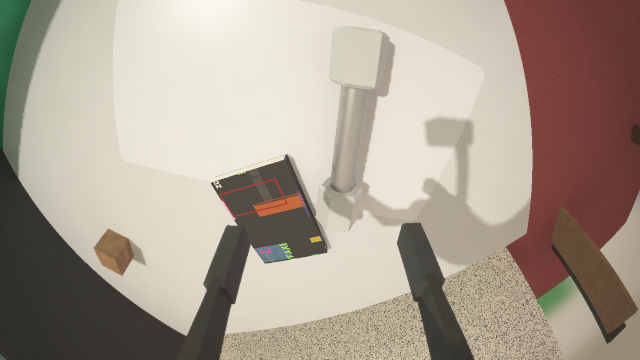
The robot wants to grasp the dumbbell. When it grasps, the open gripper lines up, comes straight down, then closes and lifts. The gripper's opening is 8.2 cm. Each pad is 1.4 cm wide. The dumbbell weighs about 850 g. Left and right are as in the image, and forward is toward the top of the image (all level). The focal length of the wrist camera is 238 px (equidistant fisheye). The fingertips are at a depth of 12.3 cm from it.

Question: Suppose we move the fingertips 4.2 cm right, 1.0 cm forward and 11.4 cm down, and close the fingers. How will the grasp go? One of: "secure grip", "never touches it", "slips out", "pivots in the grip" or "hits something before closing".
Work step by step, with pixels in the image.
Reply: Open fingertips: [323, 138] and [409, 138]
Their height above the table: 1.5 cm
Way in: clear.
The fingers overlap it by 1.6 cm from their tips.
Width at the pads: 2.3 cm
Once gripped, the pads press on it head-on.
Weight: about 850 g
Center of mass: [348, 139], 0.1 cm horizontally from the middle of where it's gripped
The pads can hold that.
Answer: secure grip

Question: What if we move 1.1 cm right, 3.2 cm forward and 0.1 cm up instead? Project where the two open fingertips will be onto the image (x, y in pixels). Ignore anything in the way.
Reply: [258, 187] and [433, 184]

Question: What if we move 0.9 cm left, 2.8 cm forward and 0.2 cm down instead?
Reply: [223, 191] and [392, 189]

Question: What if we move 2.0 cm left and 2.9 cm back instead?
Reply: [228, 265] and [357, 268]

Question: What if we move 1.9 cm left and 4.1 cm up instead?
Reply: [191, 295] and [376, 303]
